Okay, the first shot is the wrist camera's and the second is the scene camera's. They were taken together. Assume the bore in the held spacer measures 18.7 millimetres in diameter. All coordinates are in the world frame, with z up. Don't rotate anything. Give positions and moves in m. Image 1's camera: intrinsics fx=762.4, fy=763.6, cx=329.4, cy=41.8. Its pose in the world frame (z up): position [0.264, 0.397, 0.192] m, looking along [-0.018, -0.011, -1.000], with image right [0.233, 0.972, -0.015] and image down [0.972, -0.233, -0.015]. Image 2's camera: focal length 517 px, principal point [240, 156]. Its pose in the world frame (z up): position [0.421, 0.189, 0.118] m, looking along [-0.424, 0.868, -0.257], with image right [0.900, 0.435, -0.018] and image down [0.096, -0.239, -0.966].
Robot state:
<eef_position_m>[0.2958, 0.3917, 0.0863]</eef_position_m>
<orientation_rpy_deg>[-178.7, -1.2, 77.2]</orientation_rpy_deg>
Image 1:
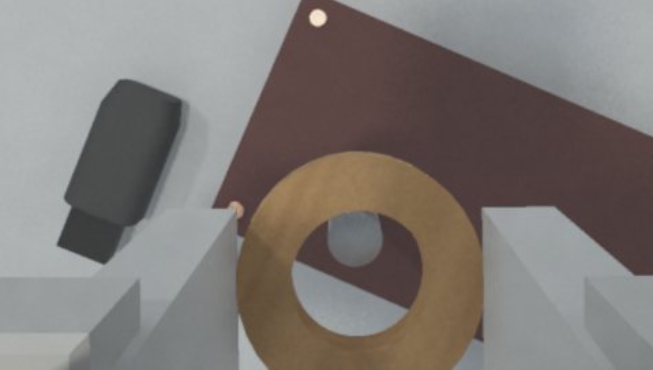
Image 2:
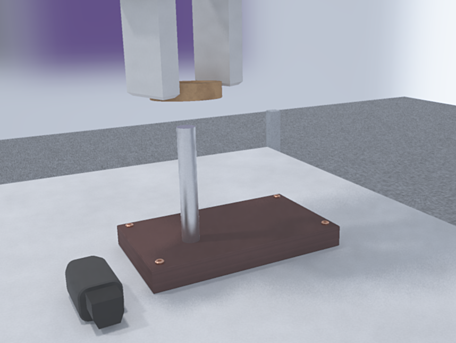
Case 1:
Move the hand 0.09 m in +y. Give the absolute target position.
[0.2958, 0.4817, 0.0863]
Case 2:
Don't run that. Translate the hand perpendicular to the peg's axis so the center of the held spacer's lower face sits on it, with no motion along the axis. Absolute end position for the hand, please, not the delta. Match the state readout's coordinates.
[0.2948, 0.3918, 0.0863]
